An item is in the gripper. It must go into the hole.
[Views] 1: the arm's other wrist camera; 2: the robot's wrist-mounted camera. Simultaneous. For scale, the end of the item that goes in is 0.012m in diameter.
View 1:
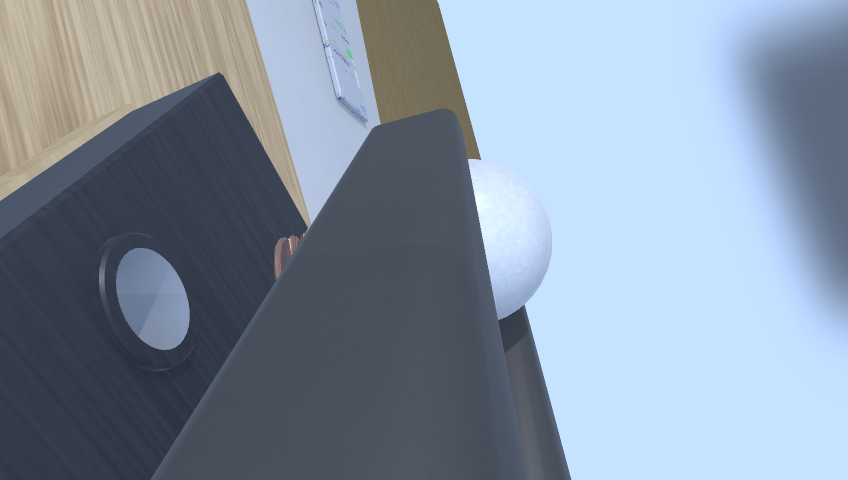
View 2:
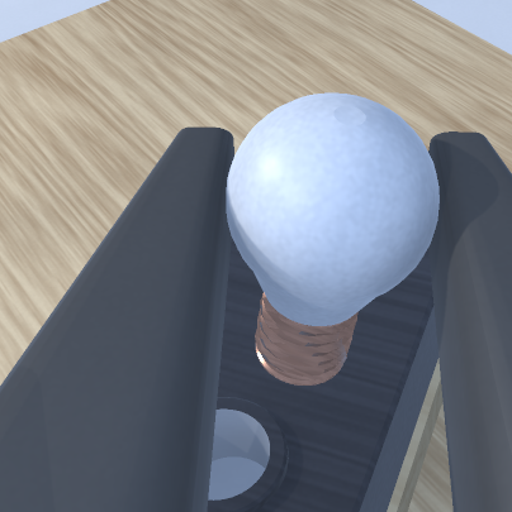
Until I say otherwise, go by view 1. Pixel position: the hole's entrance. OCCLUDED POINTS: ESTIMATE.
[155, 298]

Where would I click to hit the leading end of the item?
[288, 278]

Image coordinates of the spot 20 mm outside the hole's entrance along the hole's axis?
[291, 248]

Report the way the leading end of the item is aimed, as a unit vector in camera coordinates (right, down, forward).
[-0.98, 0.20, 0.10]

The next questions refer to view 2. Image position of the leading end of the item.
[300, 349]

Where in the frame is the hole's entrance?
[218, 452]

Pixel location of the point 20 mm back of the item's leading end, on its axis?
[323, 238]

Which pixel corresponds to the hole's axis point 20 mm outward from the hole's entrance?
[196, 358]

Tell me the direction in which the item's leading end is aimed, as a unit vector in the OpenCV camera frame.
[-0.13, 0.73, 0.67]

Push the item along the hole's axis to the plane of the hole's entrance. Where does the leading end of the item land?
[305, 405]

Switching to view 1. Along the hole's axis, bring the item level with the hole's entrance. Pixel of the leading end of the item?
[216, 303]

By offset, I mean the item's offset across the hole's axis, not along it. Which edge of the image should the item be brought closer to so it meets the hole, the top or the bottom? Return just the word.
top

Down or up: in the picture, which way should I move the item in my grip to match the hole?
up

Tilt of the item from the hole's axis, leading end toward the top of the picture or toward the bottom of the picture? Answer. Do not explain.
up

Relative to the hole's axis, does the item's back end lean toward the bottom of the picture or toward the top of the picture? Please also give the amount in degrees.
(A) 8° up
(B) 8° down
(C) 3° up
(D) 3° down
B

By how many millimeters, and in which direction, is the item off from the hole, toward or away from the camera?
13.0 mm away from the camera

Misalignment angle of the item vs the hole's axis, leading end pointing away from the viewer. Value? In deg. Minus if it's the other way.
-8

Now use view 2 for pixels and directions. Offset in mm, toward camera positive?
-4.9 mm

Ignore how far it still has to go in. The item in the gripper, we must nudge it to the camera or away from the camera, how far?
To the camera, 4.9 mm.
